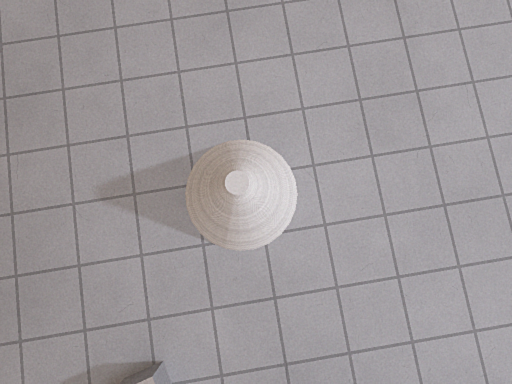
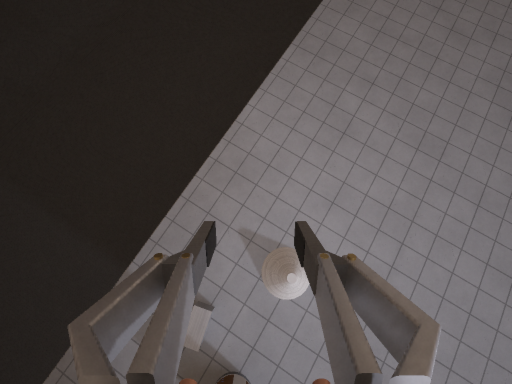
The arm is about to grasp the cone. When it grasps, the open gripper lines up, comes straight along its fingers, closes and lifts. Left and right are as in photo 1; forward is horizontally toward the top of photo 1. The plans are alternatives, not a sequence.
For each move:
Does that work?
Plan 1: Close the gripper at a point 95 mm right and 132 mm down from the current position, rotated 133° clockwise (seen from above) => No
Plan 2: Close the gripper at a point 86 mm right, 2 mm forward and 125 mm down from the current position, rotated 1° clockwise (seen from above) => No
